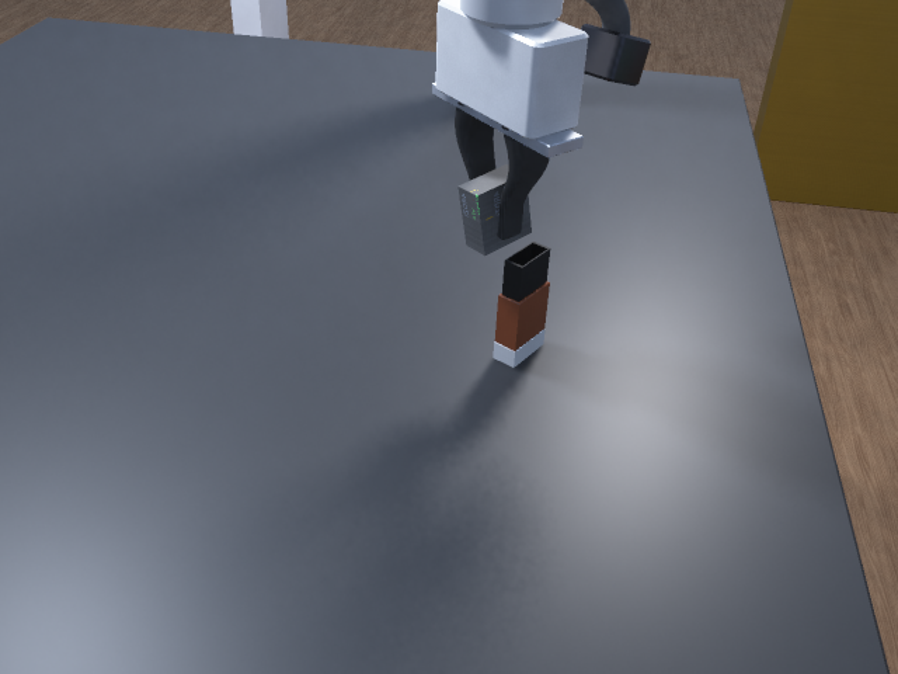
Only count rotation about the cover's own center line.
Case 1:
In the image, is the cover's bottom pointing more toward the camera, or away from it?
away
